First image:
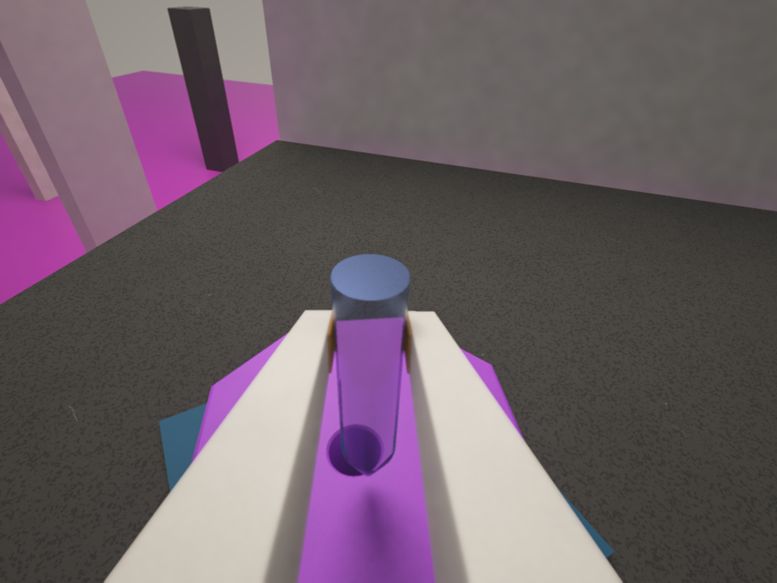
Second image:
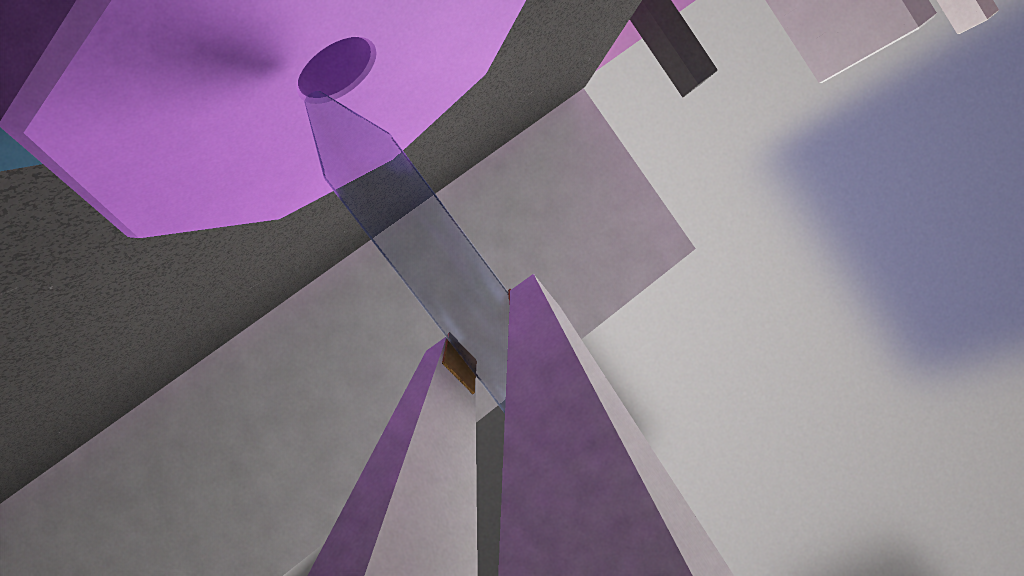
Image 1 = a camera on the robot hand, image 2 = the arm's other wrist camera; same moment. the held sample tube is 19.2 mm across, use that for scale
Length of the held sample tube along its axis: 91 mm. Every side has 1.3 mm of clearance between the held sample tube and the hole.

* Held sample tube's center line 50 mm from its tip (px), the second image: (440, 265)
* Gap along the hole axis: 7 mm
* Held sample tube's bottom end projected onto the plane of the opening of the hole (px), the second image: (293, 72)
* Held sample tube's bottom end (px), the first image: (368, 470)
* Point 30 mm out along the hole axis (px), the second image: (407, 165)
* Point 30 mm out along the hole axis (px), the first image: (354, 404)
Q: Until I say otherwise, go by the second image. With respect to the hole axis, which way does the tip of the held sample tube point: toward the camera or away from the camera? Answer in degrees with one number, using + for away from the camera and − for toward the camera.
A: 0
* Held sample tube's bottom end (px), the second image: (313, 97)
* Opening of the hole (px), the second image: (338, 72)
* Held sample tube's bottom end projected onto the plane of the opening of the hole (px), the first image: (368, 480)
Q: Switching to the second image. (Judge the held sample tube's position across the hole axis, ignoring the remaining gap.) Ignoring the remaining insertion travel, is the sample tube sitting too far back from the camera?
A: No.
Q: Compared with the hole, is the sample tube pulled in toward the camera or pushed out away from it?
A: Pulled in
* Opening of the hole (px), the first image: (355, 449)
